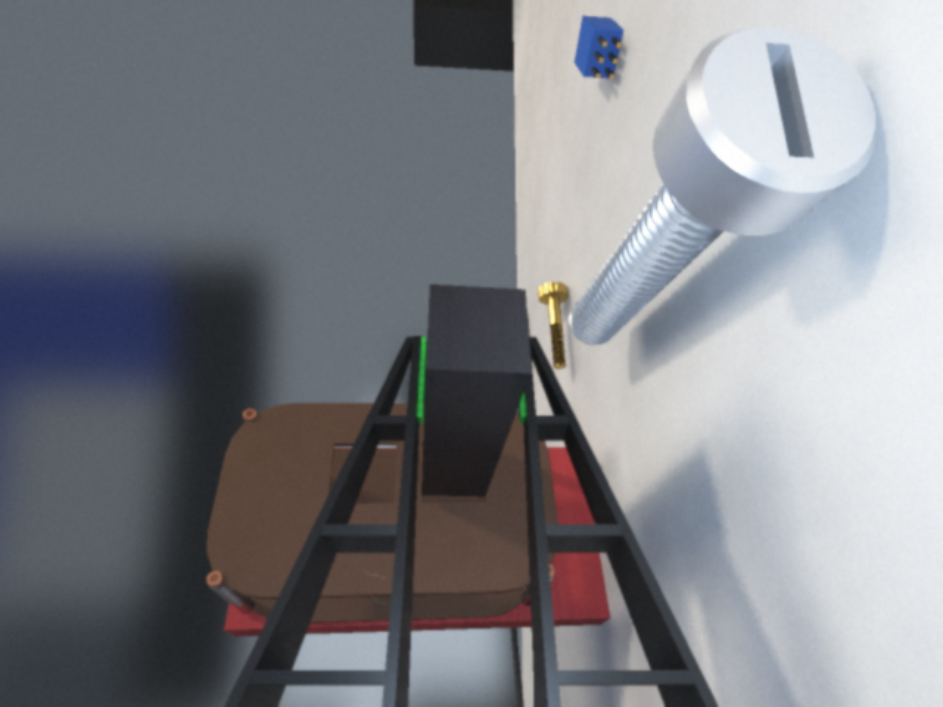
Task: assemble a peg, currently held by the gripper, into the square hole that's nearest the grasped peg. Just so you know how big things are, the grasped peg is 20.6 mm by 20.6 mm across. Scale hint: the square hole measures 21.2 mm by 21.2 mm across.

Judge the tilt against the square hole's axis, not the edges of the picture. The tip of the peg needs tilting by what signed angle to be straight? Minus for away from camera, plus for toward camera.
+4°

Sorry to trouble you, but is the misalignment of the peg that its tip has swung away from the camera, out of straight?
Yes

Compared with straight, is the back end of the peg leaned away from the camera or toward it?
Toward the camera
